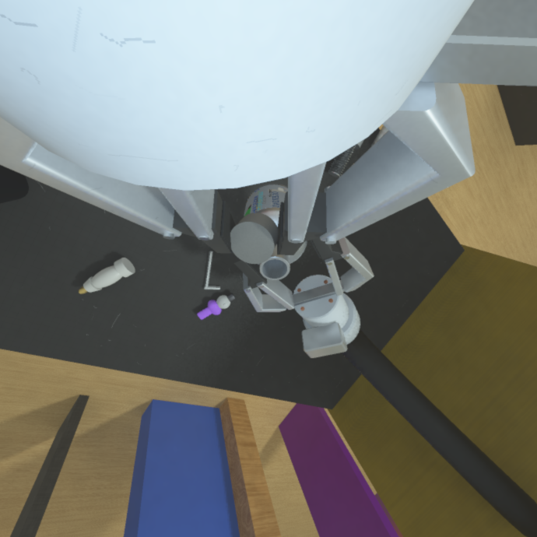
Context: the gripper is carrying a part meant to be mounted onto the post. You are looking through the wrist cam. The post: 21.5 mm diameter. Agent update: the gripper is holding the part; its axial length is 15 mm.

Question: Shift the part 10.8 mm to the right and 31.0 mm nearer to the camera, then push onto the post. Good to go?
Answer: No. That move goes the wrong way. Tilt the part's tail end 13 degrees to the right and 7 degrees further from the camera, pivoting on its leading end. Shift the part 10.8 mm to the right and 31.0 mm further from the camera. Then guide it straight on.
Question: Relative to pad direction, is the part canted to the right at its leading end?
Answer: Yes
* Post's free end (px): [274, 269]
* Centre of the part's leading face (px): [258, 233]
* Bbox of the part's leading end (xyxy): [238, 212, 279, 251]
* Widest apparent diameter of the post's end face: 30 px
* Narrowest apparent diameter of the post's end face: 22 px
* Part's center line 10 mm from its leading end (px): [253, 240]
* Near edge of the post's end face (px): [275, 257]
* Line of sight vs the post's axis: 40 degrees
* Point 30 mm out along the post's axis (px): [275, 302]
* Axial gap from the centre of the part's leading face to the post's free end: 3.6 mm
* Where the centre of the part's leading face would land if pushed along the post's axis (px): [258, 230]
